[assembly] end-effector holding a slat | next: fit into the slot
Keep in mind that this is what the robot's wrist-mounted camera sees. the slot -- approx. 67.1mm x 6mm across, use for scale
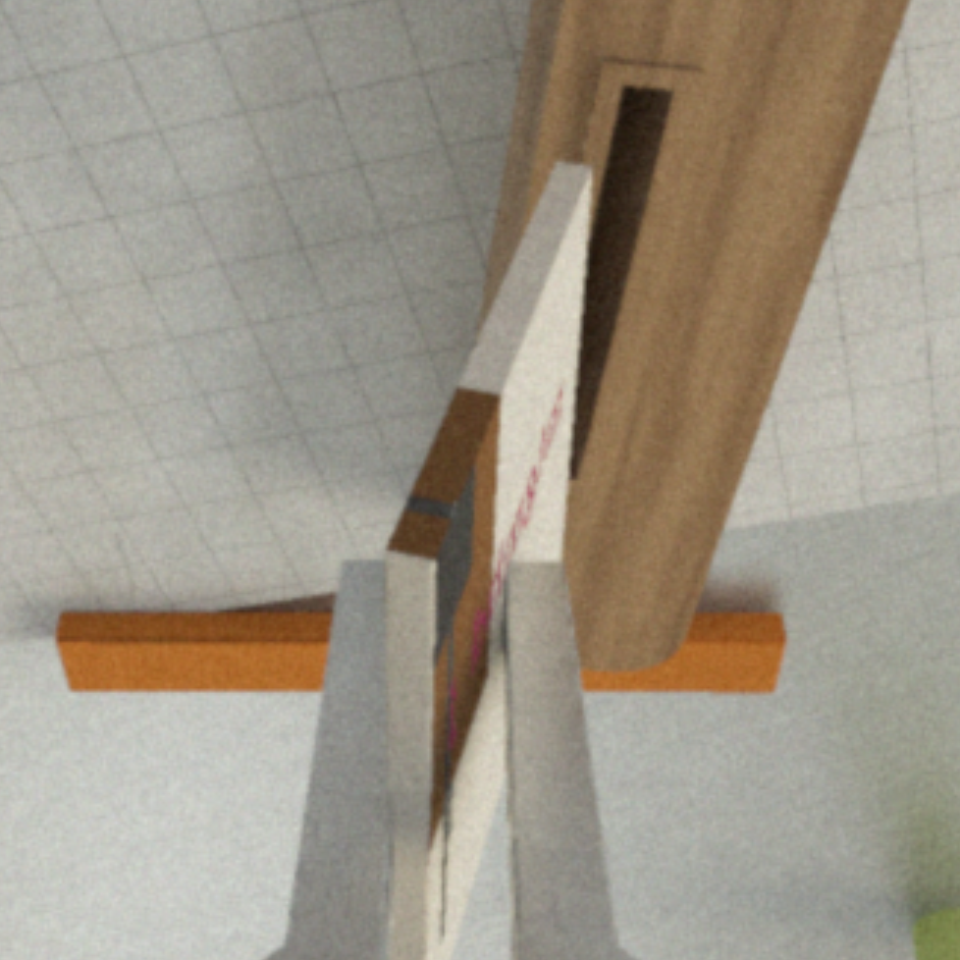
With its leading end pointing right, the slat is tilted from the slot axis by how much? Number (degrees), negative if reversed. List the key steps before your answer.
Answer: Leading end at [557, 397]
50 mm back along its center line: [449, 708]
If it were straight, that would be at [583, 767]
The difference has a component of 126.0 px left
At about 10.41 px/mm, that's 126.0 / 10.41 = 12.1 mm
Its tail end leans asin(12.1 / 50) = 14° that way, so its leading end points right
Answer: 14
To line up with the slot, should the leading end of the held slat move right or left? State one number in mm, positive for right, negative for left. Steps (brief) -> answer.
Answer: Leading end at [557, 397], slot at [597, 304]
Gap along the axis ≈ 14.5 mm
Pushed straight in, it lands at [552, 316]
Its miss has a component of 46.2 px left
Scale that way ≈ 7.81 px/mm
Offset = 46.2 / 7.81 = 5.9 mm
Answer: 5.9
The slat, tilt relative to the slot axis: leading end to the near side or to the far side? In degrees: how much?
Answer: 10° to the far side
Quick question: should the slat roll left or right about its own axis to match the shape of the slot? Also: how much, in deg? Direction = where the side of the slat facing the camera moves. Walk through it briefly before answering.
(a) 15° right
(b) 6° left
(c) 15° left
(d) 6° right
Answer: Across its leading end, its midline runs from [541, 394] to [574, 400]
Matched to the slot, that would run from [541, 392] to [573, 401]
So it's rolled about 6° left
Answer: d
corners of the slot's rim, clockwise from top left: [622, 84], [674, 89], [577, 480], [535, 477]
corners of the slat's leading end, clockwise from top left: [557, 160], [593, 166], [558, 593], [528, 587]
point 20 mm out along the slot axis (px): [609, 418]
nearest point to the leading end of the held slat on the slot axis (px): [605, 385]
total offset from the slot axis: 6.1 mm
